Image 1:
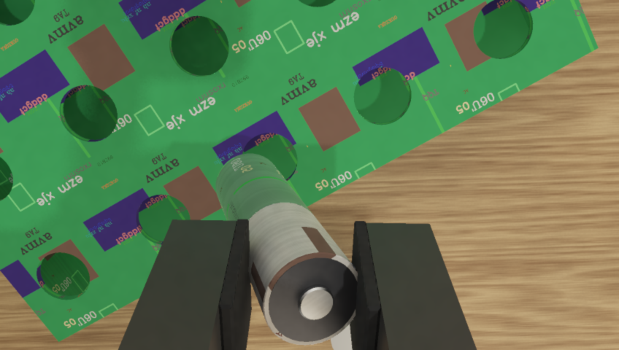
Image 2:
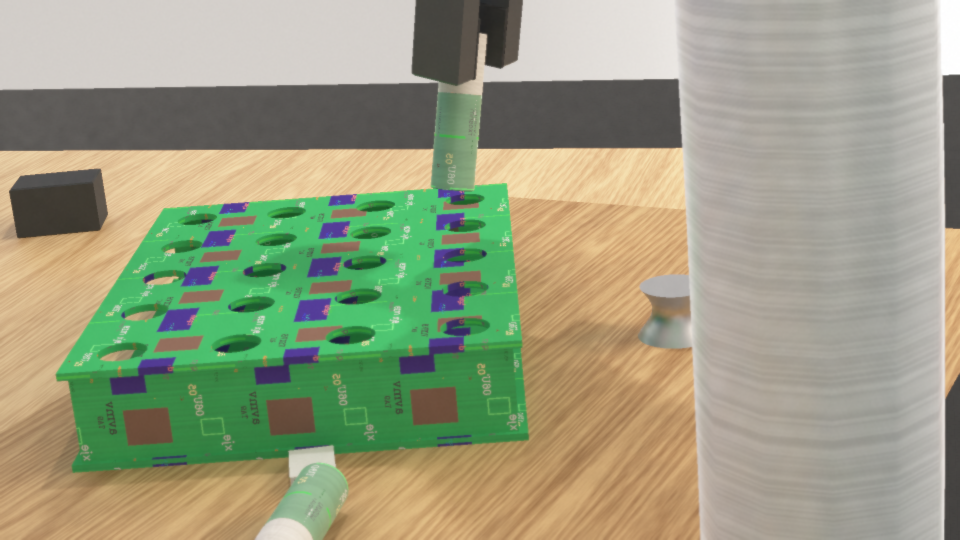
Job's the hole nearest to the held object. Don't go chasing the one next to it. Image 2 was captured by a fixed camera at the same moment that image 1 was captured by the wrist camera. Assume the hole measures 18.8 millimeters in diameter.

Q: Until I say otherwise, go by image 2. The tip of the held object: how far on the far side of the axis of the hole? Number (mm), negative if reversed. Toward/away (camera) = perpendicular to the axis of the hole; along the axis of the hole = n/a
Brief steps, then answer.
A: Image 2: tip at [452, 189], hole at [465, 255]
Image 1: tip at [248, 184], hole at [269, 160]
Let g be the gap along the axis, d the offset away from image 2's camera, and s the offset to the right in image 2
s ≈ -3.2 mm
In image 2 it looks 27.7 mm out along the axis: 0.95 g + 0.31 d = 27.7
In image 1 it looks 8.0 mm out along the axis: 0.27 g - 0.69 d + 0.67 s = 8.0
Solving: g = 30.1 mm, d = -2.9 mm
Final answer: -2.9

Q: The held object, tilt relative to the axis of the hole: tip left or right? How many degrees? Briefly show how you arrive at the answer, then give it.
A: Tip at [452, 189]
30 mm back along its center line: [458, 117]
If it were straight, that would be at [446, 119]
The difference has a component of 11.8 px right
At about 2.42 px/mm, that's 11.8 / 2.42 = 4.9 mm
Its back end leans asin(4.9 / 30) = 9° that way, so its tip points left
Final answer: 9° left

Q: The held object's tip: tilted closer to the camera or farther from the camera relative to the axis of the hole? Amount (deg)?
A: 13° closer
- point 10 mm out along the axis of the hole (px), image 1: [267, 168]
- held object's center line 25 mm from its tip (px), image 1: [266, 216]
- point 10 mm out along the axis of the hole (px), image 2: [463, 232]
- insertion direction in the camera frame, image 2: [0.07, 0.94, 0.32]
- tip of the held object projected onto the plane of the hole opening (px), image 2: [457, 258]
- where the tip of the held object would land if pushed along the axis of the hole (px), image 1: [257, 156]
